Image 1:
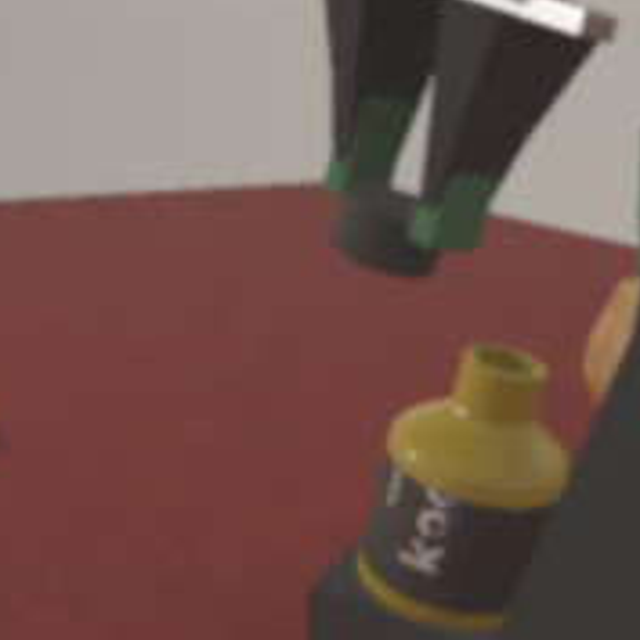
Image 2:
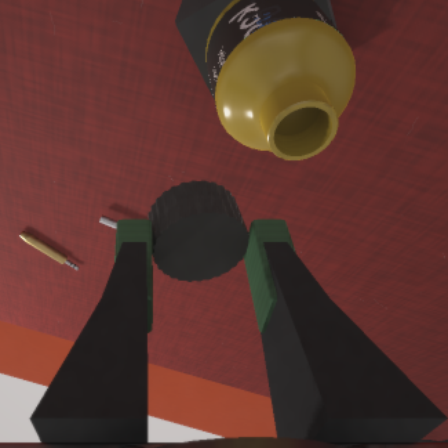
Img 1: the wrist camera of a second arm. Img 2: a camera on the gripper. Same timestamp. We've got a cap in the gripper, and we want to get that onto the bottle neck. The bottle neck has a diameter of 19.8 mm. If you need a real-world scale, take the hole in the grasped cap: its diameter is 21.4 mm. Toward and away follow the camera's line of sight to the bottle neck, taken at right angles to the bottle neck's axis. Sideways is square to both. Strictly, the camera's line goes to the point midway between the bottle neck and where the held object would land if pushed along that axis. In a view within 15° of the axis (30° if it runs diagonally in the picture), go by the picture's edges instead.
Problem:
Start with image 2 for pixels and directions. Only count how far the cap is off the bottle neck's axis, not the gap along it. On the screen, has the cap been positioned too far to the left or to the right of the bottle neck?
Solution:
It has been positioned too far to the left.
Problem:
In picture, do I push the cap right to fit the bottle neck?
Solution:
Yes
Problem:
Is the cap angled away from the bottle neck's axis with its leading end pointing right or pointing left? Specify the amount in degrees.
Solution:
5.9 degrees left
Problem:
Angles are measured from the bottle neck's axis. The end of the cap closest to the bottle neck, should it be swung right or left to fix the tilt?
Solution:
It should be swung right.
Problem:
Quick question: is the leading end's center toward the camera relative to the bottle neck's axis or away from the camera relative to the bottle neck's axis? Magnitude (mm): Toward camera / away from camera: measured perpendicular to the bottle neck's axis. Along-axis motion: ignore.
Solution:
6.4 mm away
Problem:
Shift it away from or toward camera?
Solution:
Toward
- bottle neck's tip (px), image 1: [506, 360]
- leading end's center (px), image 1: [381, 254]
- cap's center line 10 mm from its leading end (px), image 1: [395, 217]
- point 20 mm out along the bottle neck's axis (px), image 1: [528, 282]
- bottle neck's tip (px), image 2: [302, 132]
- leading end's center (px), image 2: [192, 217]
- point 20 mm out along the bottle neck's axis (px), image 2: [322, 176]
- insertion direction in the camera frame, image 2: [0.00, -0.72, 0.69]
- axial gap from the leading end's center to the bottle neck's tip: 14.9 mm
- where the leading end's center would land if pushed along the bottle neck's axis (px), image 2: [188, 184]
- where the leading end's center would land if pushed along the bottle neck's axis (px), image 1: [366, 312]
